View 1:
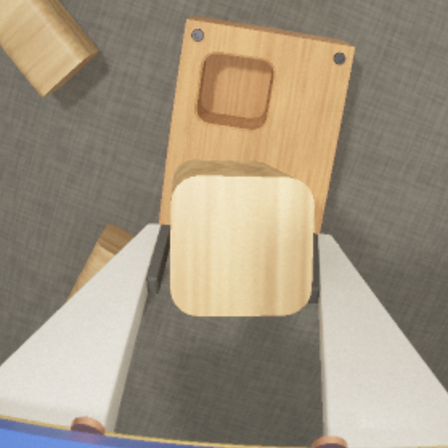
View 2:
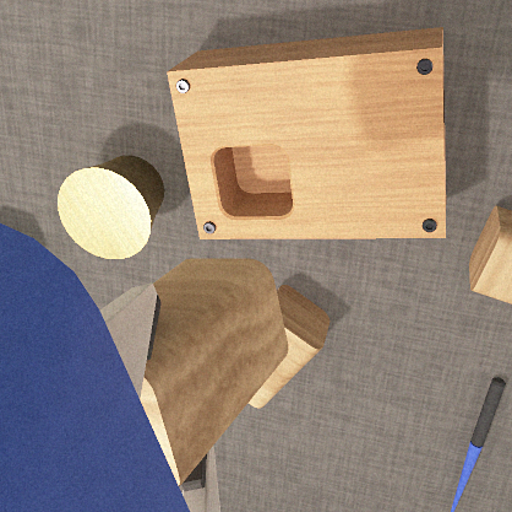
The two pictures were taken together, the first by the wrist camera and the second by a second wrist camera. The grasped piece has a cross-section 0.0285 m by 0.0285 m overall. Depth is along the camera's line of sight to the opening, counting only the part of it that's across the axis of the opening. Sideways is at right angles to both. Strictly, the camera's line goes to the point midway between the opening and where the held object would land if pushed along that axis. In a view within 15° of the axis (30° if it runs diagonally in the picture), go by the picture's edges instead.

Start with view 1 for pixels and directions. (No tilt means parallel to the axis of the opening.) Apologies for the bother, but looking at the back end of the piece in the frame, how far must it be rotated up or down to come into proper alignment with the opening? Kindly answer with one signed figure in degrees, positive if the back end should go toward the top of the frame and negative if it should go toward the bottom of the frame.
-12°

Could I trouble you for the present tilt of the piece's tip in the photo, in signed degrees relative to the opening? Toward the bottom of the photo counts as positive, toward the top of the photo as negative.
+12°

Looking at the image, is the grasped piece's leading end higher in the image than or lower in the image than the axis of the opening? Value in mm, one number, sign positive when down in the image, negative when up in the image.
18.6

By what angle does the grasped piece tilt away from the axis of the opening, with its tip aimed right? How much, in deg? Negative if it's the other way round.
-7

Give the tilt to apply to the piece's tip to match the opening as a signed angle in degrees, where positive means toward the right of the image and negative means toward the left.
+7°

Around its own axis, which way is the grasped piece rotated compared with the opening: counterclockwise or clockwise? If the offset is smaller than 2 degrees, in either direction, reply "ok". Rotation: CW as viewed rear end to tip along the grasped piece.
Counterclockwise

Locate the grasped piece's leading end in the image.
[224, 212]

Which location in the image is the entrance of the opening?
[234, 92]

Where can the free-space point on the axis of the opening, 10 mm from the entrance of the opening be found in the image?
[234, 96]

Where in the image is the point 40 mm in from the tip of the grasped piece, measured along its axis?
[238, 240]

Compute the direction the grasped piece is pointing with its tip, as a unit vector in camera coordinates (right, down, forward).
[-0.20, 0.03, 0.98]

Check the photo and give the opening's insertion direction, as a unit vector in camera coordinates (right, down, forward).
[-0.09, -0.18, 0.98]

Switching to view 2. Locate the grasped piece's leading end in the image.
[231, 310]

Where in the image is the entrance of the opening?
[252, 183]

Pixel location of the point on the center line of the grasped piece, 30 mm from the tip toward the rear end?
[162, 375]

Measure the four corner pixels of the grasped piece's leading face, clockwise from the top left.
[173, 258], [269, 258], [292, 363], [199, 355]

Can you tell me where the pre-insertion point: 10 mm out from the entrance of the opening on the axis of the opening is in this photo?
[245, 194]

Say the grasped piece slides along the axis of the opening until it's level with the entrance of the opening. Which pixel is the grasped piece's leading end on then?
[299, 176]

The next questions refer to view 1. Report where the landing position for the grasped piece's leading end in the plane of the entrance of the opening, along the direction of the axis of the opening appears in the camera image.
[233, 137]

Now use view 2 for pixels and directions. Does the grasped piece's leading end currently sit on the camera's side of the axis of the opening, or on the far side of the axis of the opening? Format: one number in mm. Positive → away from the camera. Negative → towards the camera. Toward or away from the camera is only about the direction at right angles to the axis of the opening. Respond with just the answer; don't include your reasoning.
-12.3

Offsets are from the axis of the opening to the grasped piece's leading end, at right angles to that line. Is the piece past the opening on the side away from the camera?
No

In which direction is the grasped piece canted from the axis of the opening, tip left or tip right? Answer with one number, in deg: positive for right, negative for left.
13

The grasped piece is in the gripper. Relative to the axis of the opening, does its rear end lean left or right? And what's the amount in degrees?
Left, 13 degrees
